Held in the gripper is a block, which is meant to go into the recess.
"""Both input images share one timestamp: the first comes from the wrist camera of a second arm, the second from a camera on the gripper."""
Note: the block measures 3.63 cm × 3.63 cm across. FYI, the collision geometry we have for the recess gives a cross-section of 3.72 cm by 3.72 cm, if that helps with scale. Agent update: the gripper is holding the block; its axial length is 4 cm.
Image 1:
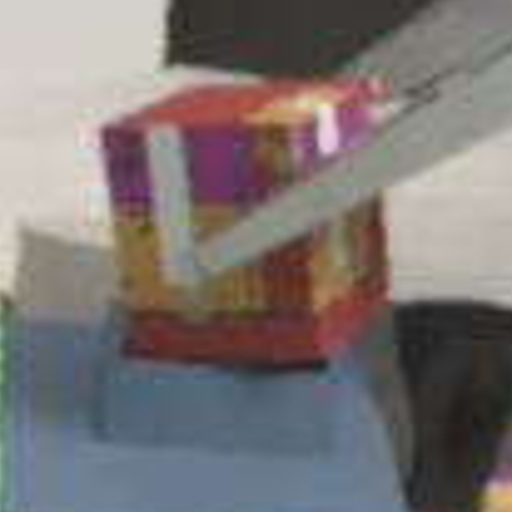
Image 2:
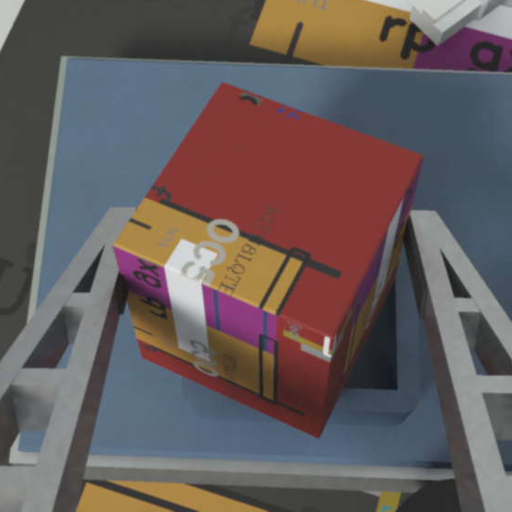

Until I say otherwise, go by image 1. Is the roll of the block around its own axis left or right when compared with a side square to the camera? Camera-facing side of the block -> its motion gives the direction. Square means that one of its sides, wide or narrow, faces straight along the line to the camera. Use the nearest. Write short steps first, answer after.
Across its leading end, its midline runs from (175, 322) to (358, 326)
Square to the camera, that would run from (165, 335) to (363, 313)
So it's rolled about 25° left
So: left

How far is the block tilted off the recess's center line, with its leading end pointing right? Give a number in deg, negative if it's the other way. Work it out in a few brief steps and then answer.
Leading end at (264, 324)
30 mm back along its center line: (246, 161)
If it were straight, that would be at (279, 159)
The difference has a component of 32.6 px left
At about 5.73 px/mm, that's 32.6 / 5.73 = 5.7 mm
Its back end leans asin(5.7 / 30) = 11° that way, so its leading end points right
So: 11

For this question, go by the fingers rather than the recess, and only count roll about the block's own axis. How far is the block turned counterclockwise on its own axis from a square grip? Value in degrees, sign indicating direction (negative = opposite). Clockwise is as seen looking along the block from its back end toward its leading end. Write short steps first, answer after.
Across its leading end, its midline runs from (175, 322) to (358, 326)
Square in the fingers, that would run from (165, 335) to (363, 313)
So it's rolled about 25° clockwise
So: -25

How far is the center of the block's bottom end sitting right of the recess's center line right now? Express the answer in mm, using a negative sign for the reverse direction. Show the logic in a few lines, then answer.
Leading end at (264, 324), recess at (225, 337)
Gap along the axis ≈ 4.9 mm
Pushed straight in, it lands at (262, 349)
Its miss has a component of 37.2 px right
Scale that way ≈ 5.4 px/mm
Offset = 37.2 / 5.4 = 6.9 mm
So: 6.9

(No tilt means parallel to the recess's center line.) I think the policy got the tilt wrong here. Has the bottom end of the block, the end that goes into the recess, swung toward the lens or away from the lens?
away

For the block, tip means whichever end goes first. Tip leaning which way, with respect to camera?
Away from the camera.

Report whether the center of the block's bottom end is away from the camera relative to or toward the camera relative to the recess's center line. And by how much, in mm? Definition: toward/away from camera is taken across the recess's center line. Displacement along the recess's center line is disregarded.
toward, 6.1 mm

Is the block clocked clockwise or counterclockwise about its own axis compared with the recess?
clockwise

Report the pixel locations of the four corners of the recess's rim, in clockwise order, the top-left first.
(132, 304), (320, 319), (330, 374), (119, 358)

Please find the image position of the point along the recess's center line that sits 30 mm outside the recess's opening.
(238, 177)

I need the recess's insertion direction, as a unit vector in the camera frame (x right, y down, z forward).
[-0.08, 0.92, 0.39]

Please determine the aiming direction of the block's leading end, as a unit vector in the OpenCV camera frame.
[0.11, 0.90, 0.42]

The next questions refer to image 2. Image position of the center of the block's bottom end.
(271, 318)

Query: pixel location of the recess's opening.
(302, 294)

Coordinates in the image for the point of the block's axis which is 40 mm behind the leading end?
(272, 199)

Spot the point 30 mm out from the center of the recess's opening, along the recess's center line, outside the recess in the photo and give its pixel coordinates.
(313, 239)

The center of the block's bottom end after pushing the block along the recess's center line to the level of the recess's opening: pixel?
(270, 325)

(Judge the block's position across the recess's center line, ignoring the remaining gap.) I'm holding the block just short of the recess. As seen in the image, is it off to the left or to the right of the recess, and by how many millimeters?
To the left, 5.4 mm

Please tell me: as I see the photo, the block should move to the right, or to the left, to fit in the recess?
To the right
